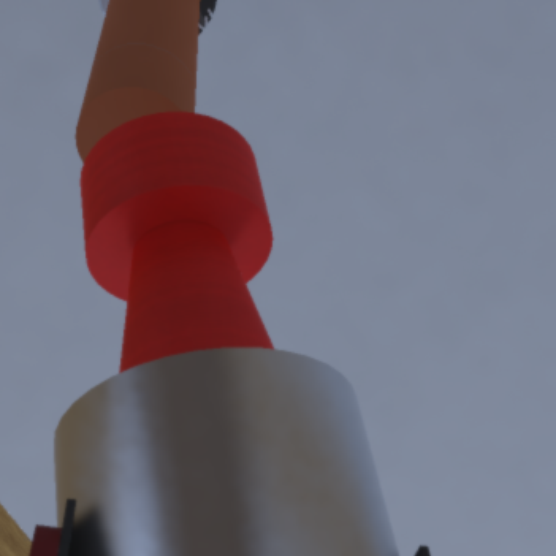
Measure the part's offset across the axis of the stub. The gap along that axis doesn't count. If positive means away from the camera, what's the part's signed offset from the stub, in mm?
-4.6 mm
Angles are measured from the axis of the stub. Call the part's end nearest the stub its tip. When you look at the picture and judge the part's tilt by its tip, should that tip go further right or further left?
The tip should go further right.
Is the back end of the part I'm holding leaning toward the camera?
No.
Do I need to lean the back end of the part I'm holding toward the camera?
Yes.
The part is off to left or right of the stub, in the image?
Right
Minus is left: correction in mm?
-5.0 mm
